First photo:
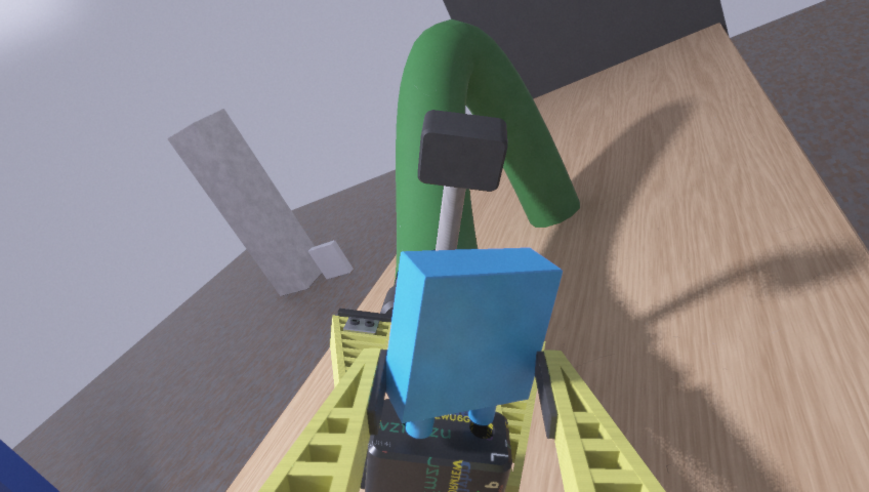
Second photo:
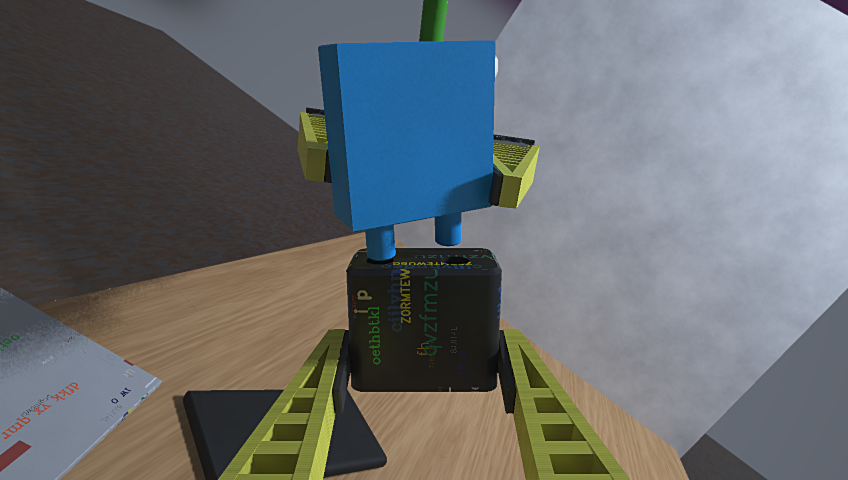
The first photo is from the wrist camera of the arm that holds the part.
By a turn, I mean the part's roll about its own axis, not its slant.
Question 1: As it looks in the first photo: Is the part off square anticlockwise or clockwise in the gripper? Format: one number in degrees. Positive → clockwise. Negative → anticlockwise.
-27
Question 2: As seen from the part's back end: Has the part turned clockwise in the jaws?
no
